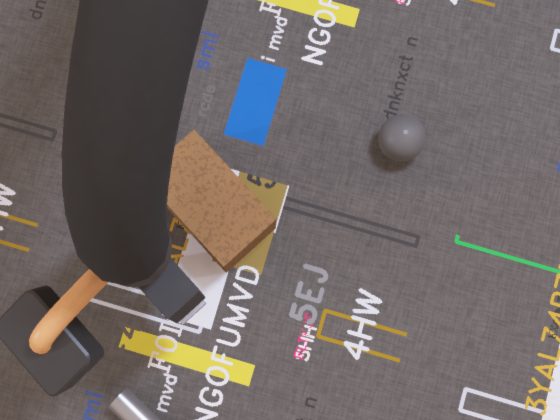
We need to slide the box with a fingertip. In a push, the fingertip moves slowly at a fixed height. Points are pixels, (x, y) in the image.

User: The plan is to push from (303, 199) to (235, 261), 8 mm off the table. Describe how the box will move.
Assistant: It slides, and turns clockwise by about 40° (seen from above).
